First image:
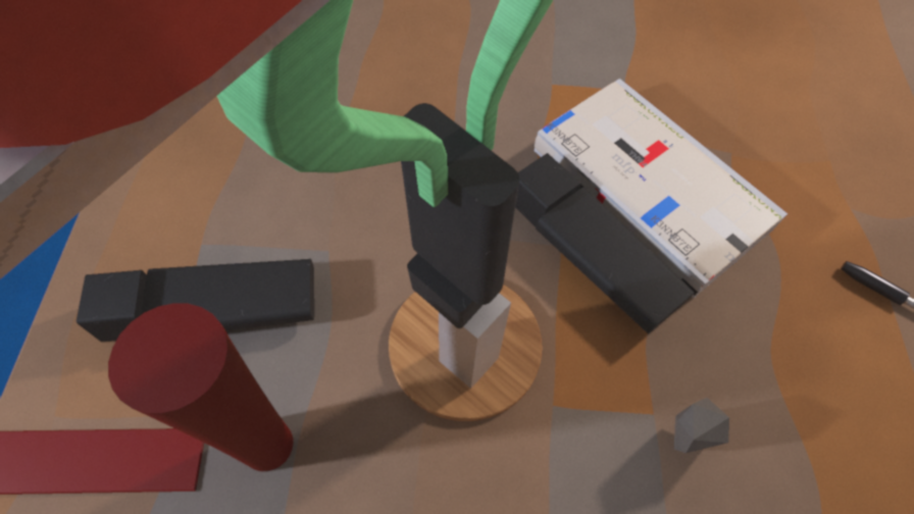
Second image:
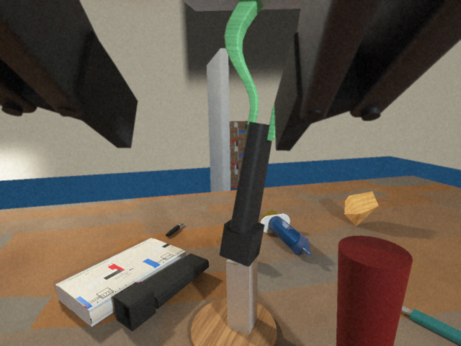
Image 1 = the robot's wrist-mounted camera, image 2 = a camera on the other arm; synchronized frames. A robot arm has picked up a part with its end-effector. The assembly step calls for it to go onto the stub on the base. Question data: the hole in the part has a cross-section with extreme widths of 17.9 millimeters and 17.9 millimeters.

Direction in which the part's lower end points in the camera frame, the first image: [0.00, 0.33, 0.94]
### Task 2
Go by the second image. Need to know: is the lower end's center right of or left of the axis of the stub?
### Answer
Left
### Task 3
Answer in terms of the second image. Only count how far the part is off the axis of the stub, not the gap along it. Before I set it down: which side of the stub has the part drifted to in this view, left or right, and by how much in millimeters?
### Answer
Left, 1.7 millimeters
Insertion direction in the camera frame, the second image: [0.02, 0.97, 0.22]
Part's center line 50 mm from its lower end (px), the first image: (457, 228)
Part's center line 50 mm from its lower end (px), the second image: (252, 184)
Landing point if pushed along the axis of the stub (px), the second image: (239, 263)
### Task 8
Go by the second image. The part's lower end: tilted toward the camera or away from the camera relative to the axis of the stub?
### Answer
Toward
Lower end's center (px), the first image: (457, 284)
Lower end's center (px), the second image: (239, 254)
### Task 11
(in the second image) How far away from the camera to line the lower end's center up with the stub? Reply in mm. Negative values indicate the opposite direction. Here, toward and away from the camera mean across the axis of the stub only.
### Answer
+7.0
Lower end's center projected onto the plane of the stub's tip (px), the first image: (456, 293)
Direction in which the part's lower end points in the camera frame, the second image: [-0.15, 0.97, 0.19]
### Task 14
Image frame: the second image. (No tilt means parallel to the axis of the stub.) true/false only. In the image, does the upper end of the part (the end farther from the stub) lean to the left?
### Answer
false
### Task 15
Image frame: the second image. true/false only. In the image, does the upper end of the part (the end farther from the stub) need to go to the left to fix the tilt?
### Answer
true
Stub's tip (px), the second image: (242, 258)
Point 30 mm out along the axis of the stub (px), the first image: (479, 261)
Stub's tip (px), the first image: (474, 304)
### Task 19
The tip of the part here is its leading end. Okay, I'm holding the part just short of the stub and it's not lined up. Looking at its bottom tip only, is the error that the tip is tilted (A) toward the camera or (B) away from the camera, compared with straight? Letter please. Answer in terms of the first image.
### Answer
B
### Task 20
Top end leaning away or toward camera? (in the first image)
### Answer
toward
